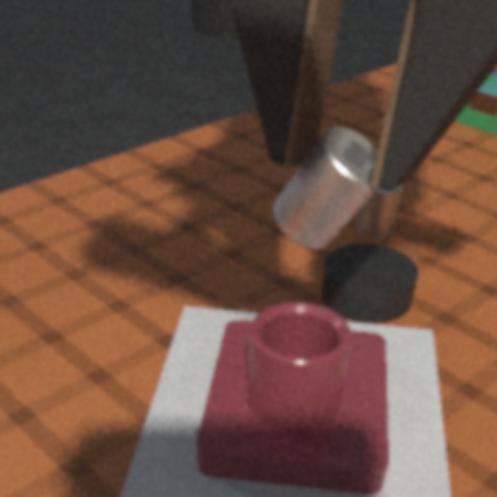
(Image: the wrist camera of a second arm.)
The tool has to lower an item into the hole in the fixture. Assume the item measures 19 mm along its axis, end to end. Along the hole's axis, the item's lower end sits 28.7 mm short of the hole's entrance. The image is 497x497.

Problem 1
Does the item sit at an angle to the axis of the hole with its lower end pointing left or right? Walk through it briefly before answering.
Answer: Lower end at (303, 221)
10 mm back along its center line: (329, 187)
If it were straight, that would be at (307, 174)
The difference has a component of 23.9 px right
At about 5.1 px/mm, that's 23.9 / 5.1 = 4.7 mm
Its tail end leans asin(4.7 / 10) = 28° that way, so its lower end points left
So: left
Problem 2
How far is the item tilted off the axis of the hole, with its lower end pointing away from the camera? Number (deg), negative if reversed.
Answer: 13
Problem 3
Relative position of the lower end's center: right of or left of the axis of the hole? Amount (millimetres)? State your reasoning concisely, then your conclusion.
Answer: Lower end at (303, 221), hole at (300, 330)
Gap along the axis ≈ 28.7 mm
Pushed straight in, it lands at (292, 333)
Its miss has a component of 7.6 px left
Scale that way ≈ 4.26 px/mm
Offset = 7.6 / 4.26 = 1.8 mm
So: 1.8 mm left
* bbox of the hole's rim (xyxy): [262, 308, 339, 354]
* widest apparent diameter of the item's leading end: 68 px
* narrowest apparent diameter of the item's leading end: 40 px
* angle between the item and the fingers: 35°
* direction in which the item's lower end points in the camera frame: [-0.46, 0.45, 0.77]
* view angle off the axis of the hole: 54°
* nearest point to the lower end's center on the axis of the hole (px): (311, 218)
